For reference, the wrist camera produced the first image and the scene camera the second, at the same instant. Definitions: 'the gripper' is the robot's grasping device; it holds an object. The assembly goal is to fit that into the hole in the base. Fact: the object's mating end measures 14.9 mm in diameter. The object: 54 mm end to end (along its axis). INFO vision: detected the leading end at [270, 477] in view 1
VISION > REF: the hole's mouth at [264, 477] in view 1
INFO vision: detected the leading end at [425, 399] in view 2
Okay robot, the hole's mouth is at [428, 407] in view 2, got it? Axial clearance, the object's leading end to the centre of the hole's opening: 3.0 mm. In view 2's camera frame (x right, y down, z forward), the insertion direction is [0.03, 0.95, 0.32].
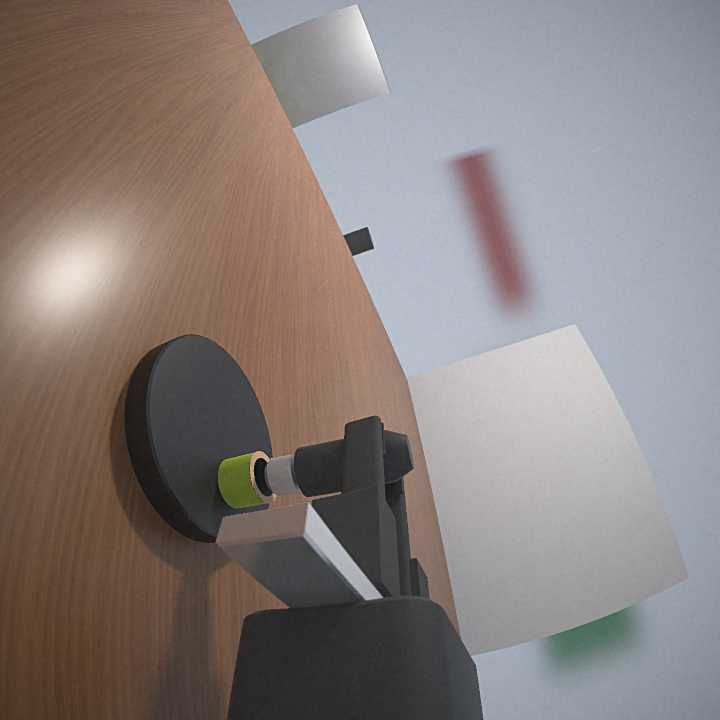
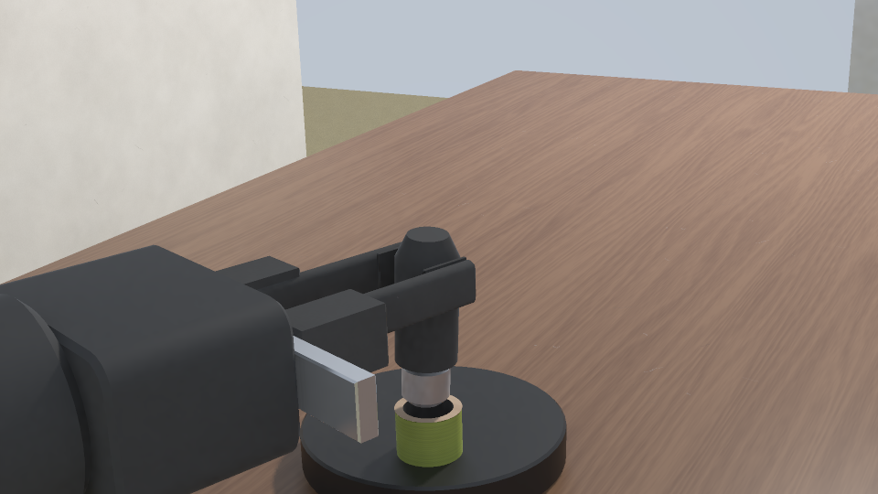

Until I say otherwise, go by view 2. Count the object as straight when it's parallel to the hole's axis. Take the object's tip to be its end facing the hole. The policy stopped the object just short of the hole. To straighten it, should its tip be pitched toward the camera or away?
Its tip should be pitched toward the camera.
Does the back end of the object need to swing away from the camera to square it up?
Yes
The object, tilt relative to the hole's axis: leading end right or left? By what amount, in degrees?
3 degrees left
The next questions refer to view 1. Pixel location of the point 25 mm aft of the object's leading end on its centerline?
[331, 467]
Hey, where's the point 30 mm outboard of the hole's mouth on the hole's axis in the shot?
[335, 460]
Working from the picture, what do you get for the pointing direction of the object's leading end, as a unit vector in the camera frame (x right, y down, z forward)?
[-0.96, 0.23, 0.15]
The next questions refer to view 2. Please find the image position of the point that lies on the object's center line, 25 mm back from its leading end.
[426, 325]
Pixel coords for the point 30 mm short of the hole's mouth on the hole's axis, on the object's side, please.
[424, 316]
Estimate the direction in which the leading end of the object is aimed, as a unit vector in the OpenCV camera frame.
[-0.02, 0.93, 0.37]
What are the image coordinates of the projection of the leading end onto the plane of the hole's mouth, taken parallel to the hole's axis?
[425, 408]
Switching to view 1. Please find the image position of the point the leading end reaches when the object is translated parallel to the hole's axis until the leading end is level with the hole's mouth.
[263, 479]
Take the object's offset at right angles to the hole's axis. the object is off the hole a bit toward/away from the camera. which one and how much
toward, 0.7 mm
